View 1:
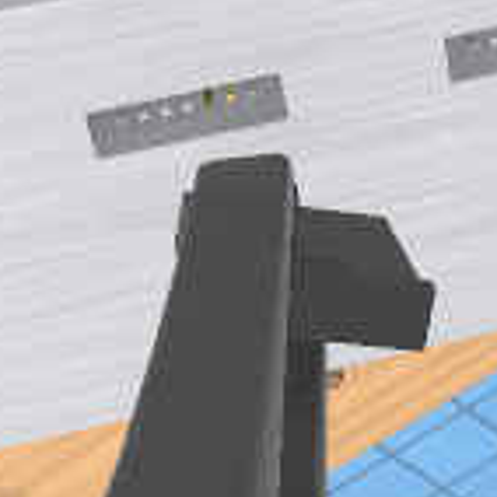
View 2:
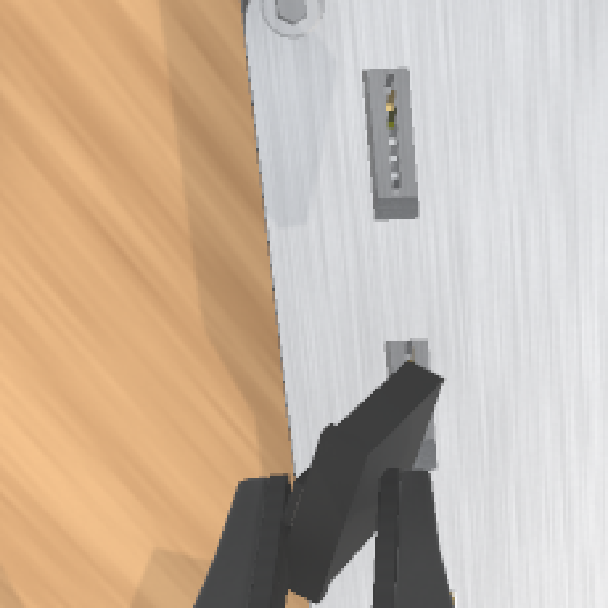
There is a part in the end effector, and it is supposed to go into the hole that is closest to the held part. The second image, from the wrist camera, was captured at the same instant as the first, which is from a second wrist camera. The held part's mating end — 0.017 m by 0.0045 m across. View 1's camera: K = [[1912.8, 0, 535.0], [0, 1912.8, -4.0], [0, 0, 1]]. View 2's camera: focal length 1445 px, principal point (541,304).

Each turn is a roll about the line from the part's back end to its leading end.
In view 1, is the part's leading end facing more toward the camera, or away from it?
Away
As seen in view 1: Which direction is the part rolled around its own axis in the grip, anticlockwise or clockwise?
Clockwise
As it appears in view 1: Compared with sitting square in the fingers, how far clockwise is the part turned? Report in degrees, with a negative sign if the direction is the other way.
22
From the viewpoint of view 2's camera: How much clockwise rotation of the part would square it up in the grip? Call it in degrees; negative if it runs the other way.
-22
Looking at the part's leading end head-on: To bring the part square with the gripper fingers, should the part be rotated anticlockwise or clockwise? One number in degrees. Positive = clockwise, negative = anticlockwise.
22
